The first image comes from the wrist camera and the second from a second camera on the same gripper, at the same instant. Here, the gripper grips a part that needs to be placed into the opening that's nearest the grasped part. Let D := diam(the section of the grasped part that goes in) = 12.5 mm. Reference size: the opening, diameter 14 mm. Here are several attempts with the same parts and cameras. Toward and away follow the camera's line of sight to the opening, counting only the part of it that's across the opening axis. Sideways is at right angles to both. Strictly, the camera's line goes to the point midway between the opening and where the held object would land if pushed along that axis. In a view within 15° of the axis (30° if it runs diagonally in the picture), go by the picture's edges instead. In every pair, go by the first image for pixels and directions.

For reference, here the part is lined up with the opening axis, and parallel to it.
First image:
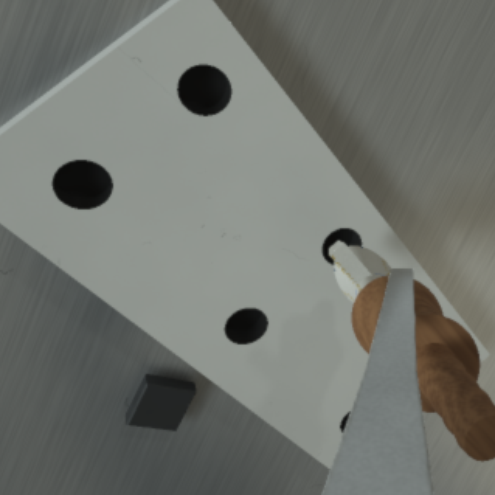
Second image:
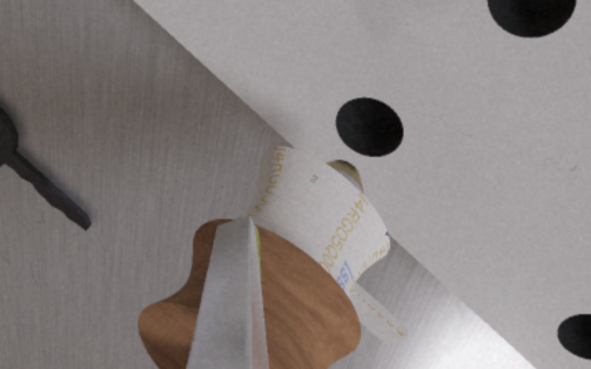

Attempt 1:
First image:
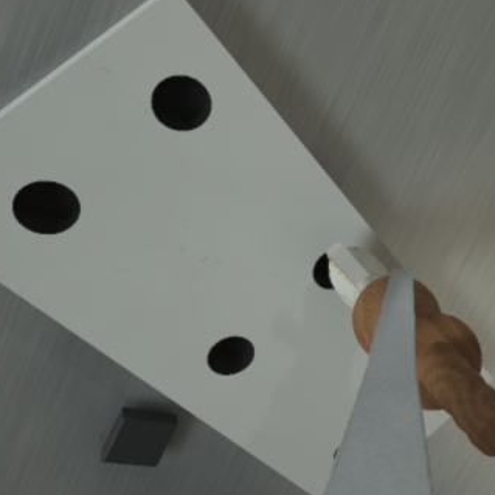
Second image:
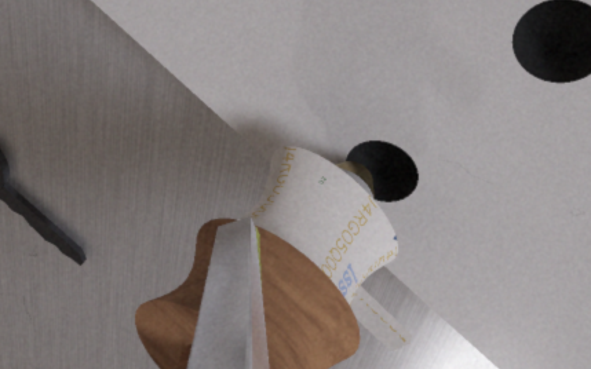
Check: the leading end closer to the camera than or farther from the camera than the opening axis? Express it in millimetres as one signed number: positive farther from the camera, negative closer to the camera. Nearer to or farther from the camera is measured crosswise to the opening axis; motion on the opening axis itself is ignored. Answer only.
2.4
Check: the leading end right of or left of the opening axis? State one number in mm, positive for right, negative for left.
4.2
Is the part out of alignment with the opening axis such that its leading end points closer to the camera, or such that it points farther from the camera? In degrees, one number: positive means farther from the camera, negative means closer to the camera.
-2

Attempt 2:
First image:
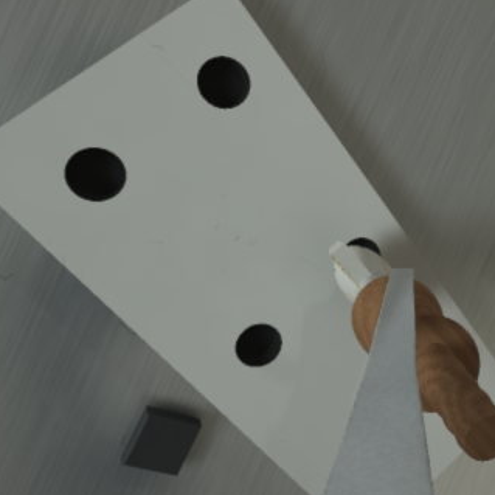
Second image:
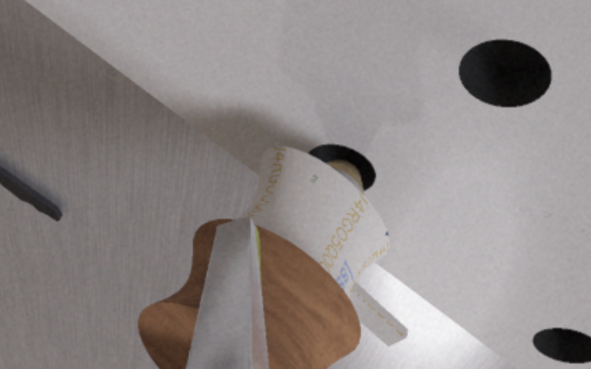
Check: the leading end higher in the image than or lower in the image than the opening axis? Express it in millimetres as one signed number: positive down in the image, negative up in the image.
2.0
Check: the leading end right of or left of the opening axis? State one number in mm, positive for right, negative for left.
-1.9
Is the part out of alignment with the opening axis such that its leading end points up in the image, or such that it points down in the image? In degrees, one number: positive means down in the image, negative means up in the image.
-12

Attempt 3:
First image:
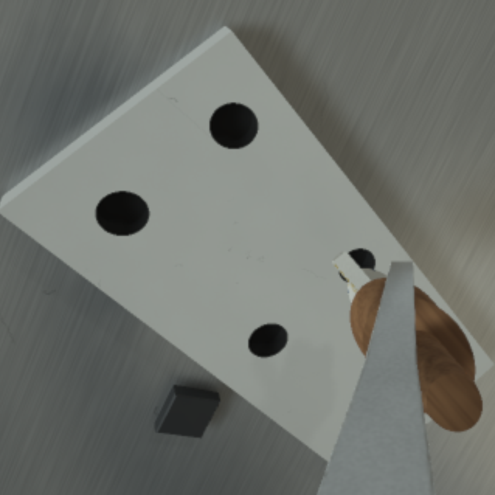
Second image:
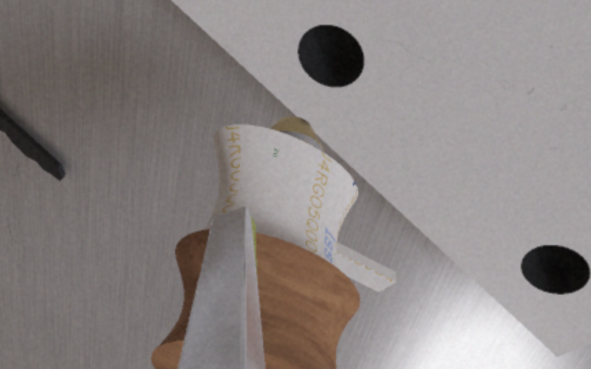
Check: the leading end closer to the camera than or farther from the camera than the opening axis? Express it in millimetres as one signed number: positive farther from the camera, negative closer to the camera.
-1.4
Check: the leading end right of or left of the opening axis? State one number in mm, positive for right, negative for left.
-1.1
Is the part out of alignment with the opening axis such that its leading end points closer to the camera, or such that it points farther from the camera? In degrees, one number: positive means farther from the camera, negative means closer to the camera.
19

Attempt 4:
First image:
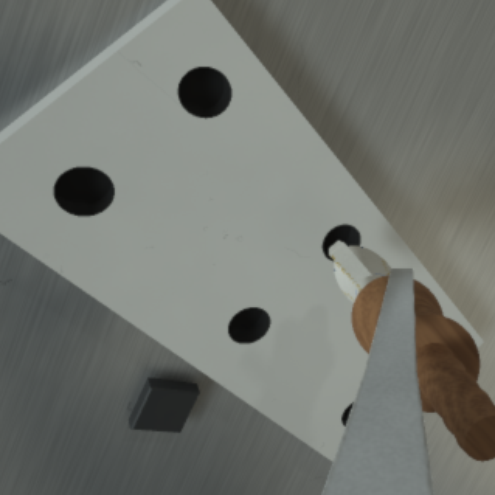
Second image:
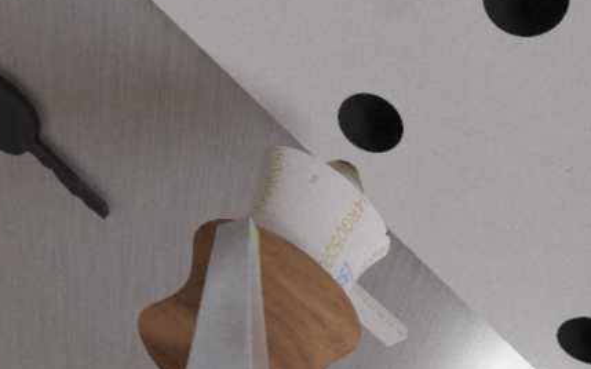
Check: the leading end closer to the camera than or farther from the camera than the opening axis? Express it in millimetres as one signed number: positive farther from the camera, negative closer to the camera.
-1.0
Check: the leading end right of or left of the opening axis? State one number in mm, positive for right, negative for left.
-1.4
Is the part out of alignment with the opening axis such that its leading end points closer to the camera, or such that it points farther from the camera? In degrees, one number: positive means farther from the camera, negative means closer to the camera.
3

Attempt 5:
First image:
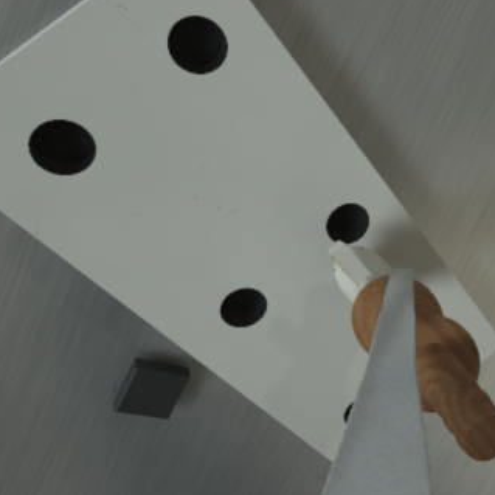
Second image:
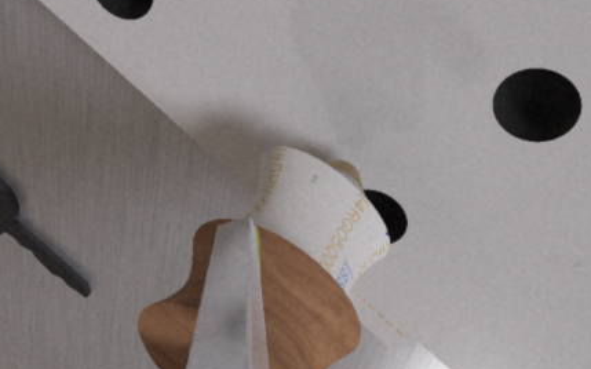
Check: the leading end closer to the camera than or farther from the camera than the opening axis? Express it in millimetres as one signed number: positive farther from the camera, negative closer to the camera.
12.5
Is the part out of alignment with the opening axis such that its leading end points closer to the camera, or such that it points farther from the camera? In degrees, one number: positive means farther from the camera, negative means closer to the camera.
0
